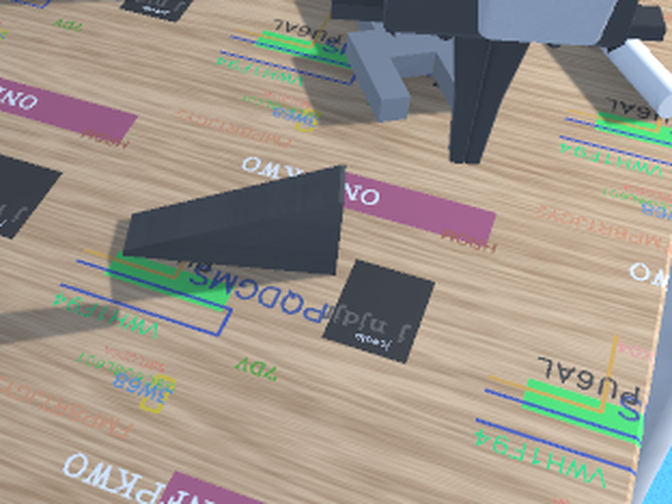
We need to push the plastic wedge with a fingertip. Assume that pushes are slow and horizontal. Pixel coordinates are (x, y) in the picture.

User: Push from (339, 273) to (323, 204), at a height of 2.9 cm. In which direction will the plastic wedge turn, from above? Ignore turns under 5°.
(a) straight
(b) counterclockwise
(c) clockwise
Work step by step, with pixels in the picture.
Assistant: In the picture, it goes mostly up.
The center of mass is at (262, 225). Projected to the push's height, it's at (264, 198).
The push's line passes right of the center of mass.
Pushing up, right of the center of mass, turns it counterclockwise.
Answer: b
